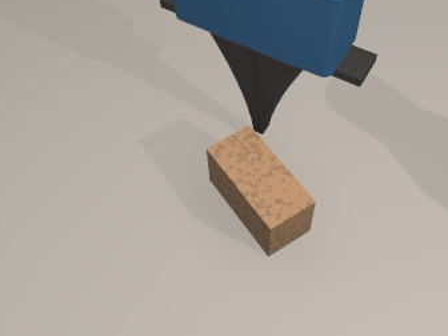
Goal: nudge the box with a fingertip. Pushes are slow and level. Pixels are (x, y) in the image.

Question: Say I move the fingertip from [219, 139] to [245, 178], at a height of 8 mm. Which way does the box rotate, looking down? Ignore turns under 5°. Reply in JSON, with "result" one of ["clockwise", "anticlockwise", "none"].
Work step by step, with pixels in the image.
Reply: In the image, it goes mostly down.
The center of mass is at [258, 190]. Projected to the push's height, it's at [258, 198].
The push's line passes through the center of mass.
Pushing down, through the center of mass, slides it with almost no turn.
Answer: {"result": "none"}
